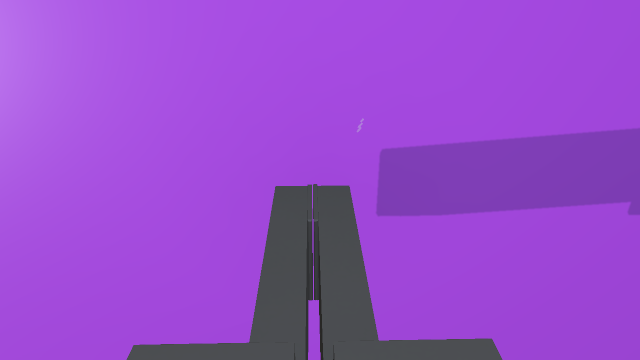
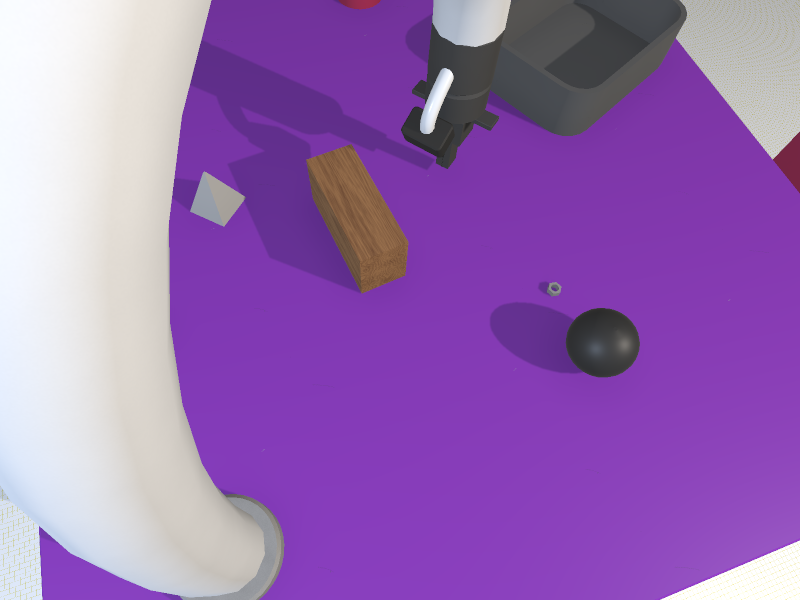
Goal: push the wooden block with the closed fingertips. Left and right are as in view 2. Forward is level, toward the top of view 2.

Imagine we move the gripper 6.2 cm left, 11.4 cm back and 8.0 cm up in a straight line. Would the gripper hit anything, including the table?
No
